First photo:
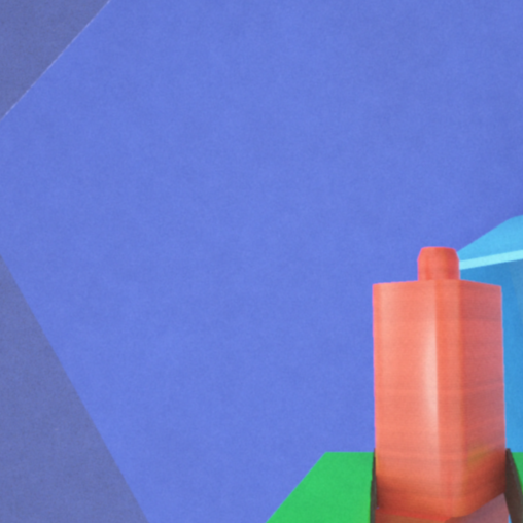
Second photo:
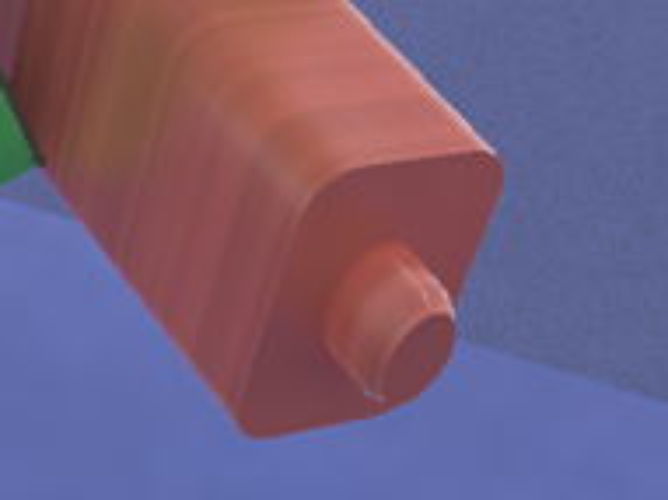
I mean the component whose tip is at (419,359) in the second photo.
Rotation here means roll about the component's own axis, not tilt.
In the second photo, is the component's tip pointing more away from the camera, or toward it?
Toward

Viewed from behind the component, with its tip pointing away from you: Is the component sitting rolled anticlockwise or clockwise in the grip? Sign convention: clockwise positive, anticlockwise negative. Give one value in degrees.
-29
